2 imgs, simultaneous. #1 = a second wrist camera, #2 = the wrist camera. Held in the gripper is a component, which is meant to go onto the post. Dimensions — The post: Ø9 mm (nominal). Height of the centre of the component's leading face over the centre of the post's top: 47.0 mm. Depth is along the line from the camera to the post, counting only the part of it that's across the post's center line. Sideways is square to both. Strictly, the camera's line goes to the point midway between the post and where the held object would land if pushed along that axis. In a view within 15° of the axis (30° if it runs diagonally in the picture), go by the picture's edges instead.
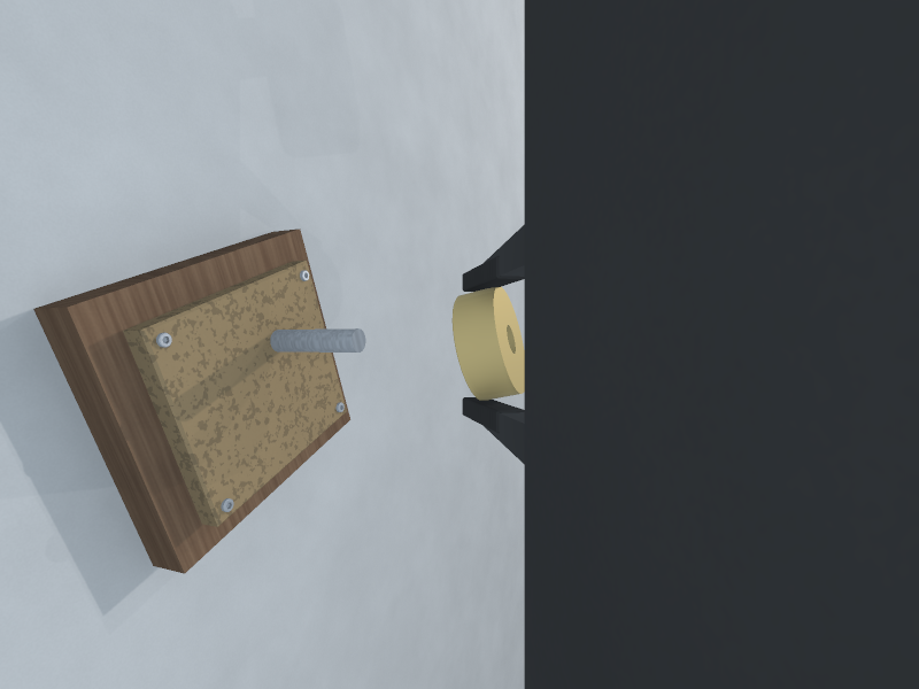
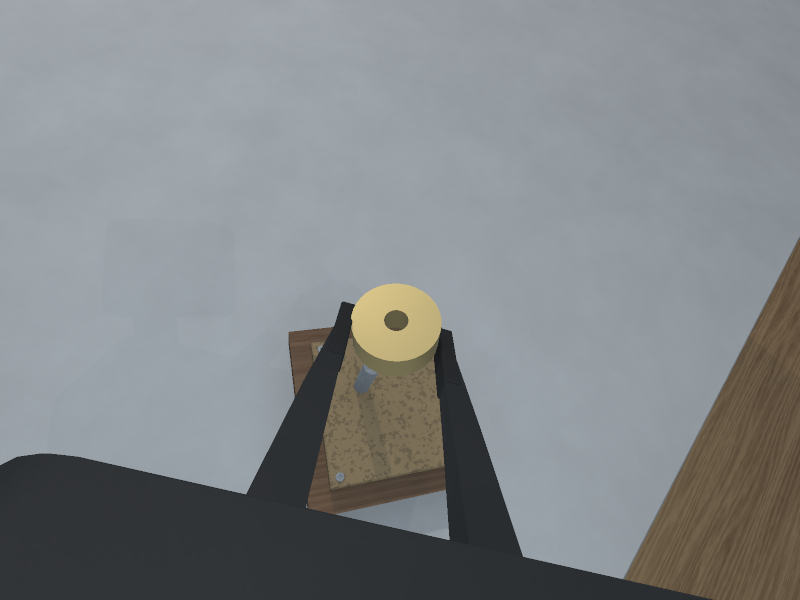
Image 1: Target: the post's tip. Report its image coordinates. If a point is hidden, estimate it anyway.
x=358, y=340
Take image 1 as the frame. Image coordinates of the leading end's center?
x=472, y=347
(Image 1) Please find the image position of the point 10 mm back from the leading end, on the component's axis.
x=500, y=341
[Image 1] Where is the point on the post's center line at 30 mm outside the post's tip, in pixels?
x=429, y=340
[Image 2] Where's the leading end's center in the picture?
x=395, y=337
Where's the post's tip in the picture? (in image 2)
x=372, y=365
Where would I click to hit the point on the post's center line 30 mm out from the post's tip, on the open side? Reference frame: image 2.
x=383, y=346
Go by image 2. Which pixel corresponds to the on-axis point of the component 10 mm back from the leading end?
x=396, y=325
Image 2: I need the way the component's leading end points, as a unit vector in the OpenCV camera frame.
[-0.03, 0.56, 0.83]
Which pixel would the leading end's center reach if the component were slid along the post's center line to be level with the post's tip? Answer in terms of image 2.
x=376, y=369
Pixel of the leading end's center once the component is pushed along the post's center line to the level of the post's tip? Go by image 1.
x=357, y=347
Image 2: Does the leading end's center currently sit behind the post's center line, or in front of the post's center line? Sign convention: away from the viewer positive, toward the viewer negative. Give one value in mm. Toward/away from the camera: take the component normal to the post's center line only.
-0.4
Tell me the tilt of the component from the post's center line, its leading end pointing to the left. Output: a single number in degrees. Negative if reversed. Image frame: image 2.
-13
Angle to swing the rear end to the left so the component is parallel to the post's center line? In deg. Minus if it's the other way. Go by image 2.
-13
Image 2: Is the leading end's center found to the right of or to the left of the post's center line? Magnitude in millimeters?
right, 2.9 mm
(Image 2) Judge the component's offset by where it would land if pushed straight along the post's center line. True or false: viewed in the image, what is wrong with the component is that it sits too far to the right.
True
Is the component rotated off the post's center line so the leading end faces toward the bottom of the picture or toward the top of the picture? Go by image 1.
down
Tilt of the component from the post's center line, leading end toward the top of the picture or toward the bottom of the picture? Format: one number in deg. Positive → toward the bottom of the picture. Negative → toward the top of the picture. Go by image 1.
12
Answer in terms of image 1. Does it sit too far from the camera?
No.
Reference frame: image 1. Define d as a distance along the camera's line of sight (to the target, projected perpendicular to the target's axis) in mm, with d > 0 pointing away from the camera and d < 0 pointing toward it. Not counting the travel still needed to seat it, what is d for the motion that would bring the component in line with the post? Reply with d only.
1.2
